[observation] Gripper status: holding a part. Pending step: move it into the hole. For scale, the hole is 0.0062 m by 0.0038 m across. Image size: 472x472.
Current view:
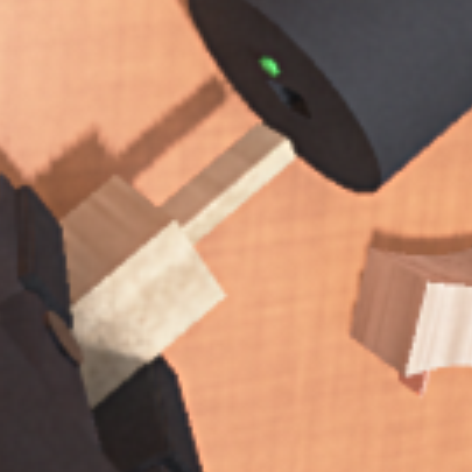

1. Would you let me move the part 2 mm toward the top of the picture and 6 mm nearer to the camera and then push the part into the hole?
Not yet. Turn the part 2 degrees anticlockwise, as seen from its back end. Then make that move, and slide it straight in.
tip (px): (279, 140)
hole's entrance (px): (291, 100)
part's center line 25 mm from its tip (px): (95, 296)
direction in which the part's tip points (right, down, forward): [0.77, -0.62, 0.13]
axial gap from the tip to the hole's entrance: 2 mm
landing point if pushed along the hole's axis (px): (293, 128)
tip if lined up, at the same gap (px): (276, 112)
